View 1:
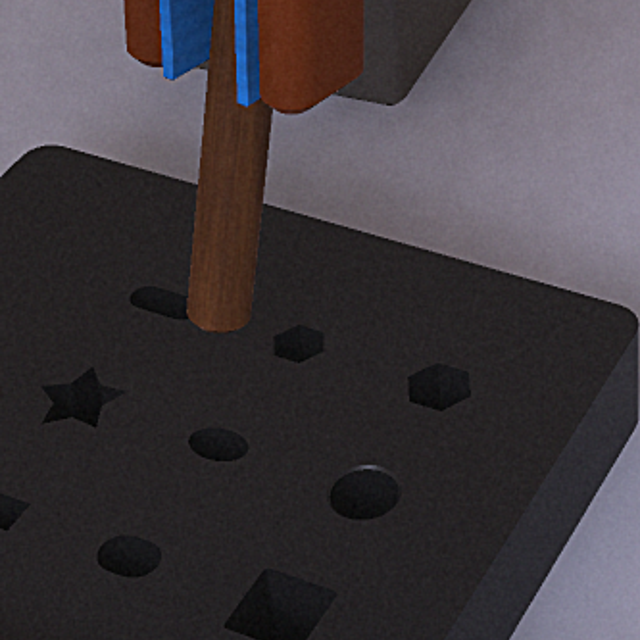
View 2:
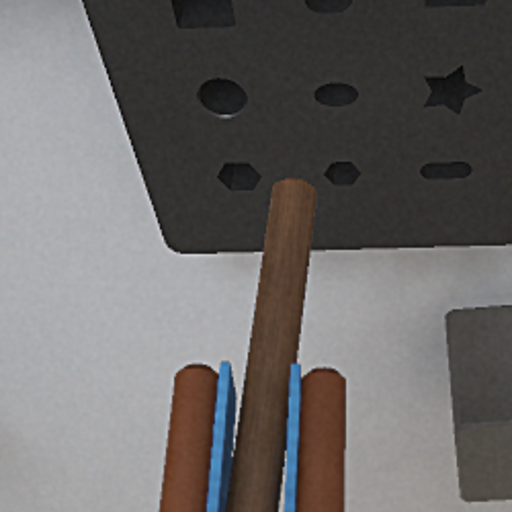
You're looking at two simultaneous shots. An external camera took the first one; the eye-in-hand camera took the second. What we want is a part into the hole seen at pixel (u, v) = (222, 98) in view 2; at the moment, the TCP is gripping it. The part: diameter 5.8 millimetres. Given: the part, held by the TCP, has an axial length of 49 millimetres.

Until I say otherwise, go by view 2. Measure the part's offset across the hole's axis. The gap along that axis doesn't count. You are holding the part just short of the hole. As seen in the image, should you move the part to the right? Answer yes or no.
No
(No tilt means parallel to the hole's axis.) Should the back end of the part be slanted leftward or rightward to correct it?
It should be slanted rightward.
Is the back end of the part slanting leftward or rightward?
It slants leftward.
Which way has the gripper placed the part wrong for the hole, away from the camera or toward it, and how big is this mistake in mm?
Toward the camera, 5 mm.
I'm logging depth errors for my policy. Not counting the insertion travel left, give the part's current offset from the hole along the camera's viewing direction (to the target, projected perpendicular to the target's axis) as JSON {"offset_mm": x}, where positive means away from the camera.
{"offset_mm": -5}
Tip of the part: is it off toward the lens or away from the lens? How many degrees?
Toward the lens, 15°
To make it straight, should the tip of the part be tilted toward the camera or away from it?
The tip should be tilted 15° away from the camera.
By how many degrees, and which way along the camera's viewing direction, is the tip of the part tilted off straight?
15° toward the camera
